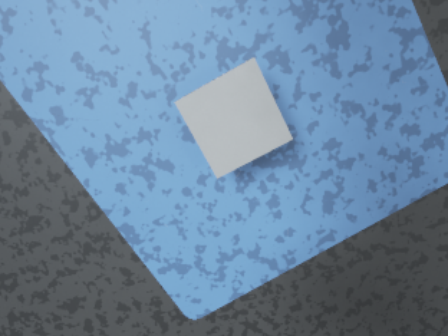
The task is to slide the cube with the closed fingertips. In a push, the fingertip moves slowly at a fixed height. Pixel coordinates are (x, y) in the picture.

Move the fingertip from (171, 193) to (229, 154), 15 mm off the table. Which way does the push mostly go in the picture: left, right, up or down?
right

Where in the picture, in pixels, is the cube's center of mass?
(233, 116)

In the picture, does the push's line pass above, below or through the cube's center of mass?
Below it

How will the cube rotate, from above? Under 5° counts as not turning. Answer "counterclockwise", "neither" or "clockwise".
counterclockwise
